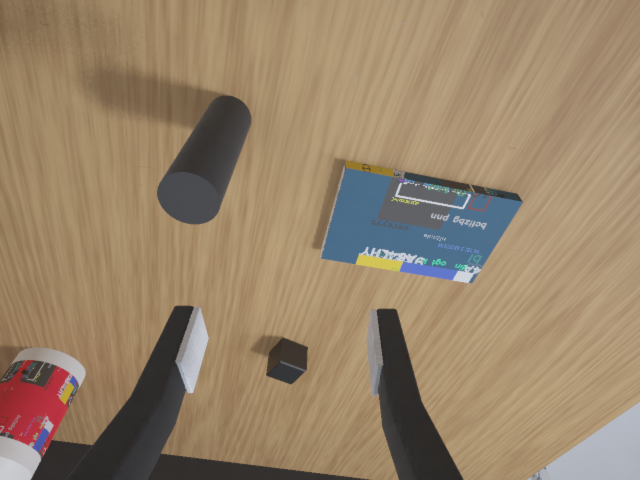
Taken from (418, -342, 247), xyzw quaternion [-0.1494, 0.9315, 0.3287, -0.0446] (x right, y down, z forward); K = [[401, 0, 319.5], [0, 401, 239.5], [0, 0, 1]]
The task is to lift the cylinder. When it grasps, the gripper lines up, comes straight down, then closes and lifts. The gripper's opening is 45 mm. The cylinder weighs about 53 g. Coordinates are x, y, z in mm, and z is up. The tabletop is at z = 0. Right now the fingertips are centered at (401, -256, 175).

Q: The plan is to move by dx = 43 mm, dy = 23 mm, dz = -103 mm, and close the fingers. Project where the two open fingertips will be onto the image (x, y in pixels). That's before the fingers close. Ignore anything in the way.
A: (161, 168) and (252, 169)

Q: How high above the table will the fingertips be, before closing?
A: 73 mm

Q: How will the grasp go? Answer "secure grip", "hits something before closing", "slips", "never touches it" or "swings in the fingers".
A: secure grip

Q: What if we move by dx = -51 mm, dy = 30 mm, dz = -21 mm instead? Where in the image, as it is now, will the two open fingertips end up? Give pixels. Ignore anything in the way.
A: (341, 356) and (459, 358)

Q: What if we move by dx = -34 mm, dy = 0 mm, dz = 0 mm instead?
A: (323, 347) and (478, 349)

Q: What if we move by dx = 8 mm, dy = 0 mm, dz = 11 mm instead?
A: (161, 348) and (340, 351)

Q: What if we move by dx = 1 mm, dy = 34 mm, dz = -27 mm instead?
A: (206, 321) and (325, 322)

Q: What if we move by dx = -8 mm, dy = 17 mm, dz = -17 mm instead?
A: (233, 317) and (366, 319)

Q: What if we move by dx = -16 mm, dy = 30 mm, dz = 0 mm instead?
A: (241, 389) and (378, 391)

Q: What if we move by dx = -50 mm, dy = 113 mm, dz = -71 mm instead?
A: (290, 361) and (364, 362)
